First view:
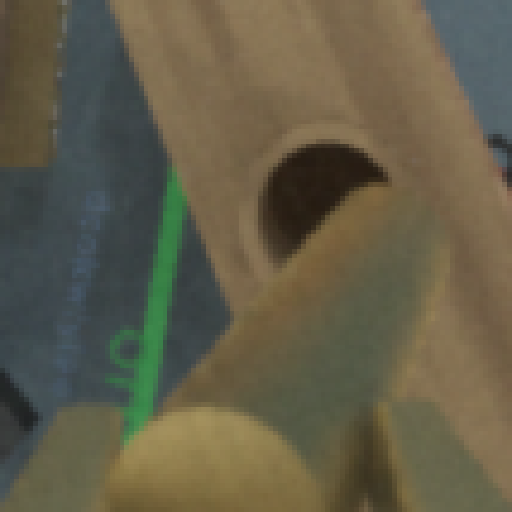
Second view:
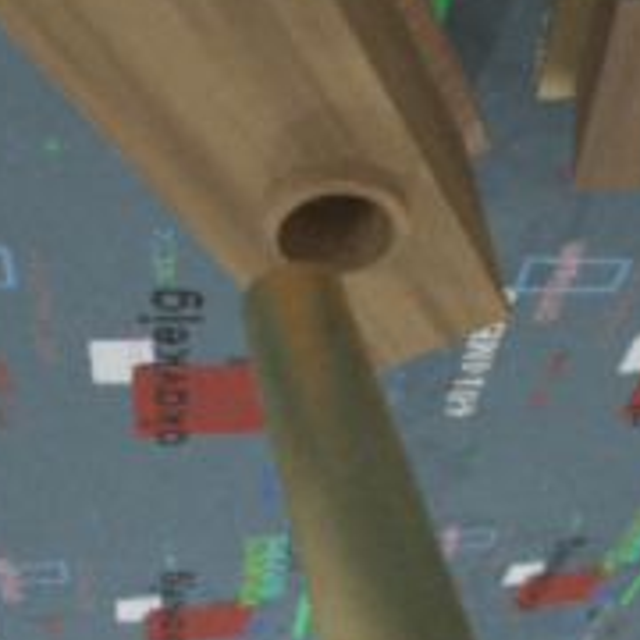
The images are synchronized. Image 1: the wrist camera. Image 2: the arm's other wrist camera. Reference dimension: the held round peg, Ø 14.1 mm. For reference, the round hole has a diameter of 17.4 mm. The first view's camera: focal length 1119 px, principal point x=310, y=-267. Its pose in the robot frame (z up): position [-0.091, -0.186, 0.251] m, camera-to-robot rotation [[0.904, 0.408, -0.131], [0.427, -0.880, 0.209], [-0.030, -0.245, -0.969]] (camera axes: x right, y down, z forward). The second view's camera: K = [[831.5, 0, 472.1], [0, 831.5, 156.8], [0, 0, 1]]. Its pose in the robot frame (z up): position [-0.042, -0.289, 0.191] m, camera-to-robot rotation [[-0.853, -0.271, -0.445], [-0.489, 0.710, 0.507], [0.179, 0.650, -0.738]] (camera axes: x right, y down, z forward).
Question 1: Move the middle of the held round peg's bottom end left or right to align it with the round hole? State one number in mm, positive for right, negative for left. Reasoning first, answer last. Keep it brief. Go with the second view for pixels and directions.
Tip at x=292, y=300, round hole at x=336, y=236
Gap along the axis ≈ 12.7 mm
Pushed straight in, it lands at x=291, y=232
Its miss has a component of 45.7 px left
Scale that way ≈ 6.93 px/mm
Offset = 45.7 / 6.93 = 6.6 mm
Answer: 6.6

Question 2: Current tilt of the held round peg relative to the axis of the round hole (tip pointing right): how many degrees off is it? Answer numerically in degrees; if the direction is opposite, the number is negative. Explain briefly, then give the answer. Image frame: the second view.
Tip at x=292, y=300
30 mm back along its center line: x=351, y=495
If it were straight, that would be at x=298, y=516
The difference has a component of 54.8 px right
At about 9.47 px/mm, that's 54.8 / 9.47 = 5.8 mm
Its back end leans asin(5.8 / 30) = 11° that way, so its tip points left
Answer: -11

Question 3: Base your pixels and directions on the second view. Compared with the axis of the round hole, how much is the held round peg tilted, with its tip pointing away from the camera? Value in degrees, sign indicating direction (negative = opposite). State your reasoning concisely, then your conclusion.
If it were straight, the held round peg would be seen about 50° from end-on
It's seen about 47° from end-on
Its back end leans 50 - 47 = 3° closer to the camera, so its tip points farther from the camera
Answer: 3
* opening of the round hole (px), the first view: x=328, y=216
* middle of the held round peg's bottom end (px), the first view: x=386, y=251
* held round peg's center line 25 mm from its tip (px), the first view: x=341, y=326
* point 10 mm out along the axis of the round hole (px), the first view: x=326, y=232
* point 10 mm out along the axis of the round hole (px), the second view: x=341, y=288
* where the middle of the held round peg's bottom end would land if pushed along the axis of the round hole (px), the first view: x=382, y=230
